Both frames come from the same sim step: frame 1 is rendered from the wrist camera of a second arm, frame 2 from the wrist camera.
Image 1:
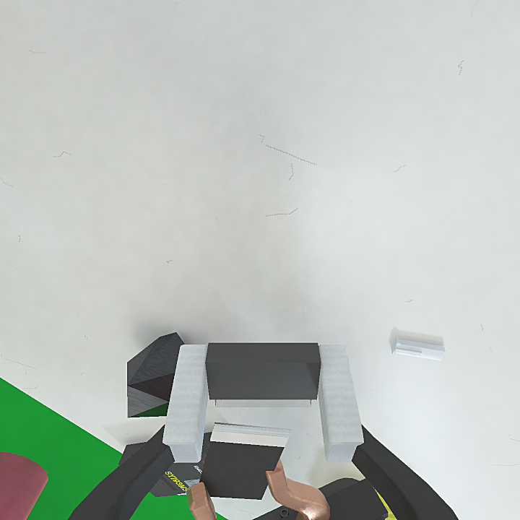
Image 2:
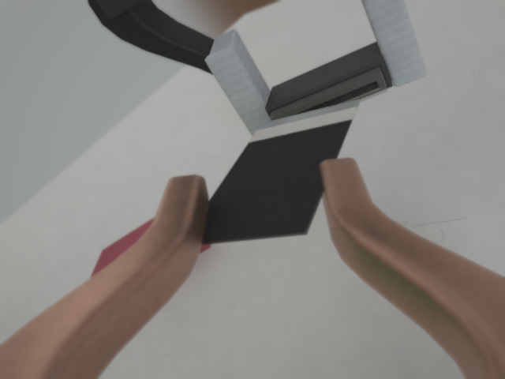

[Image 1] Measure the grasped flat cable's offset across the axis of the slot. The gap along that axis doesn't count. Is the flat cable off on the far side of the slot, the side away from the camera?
No
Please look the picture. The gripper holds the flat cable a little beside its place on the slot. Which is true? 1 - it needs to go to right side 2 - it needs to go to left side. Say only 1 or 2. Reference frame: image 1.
1
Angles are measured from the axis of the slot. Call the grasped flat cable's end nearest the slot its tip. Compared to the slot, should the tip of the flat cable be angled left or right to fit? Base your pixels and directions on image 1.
Left.
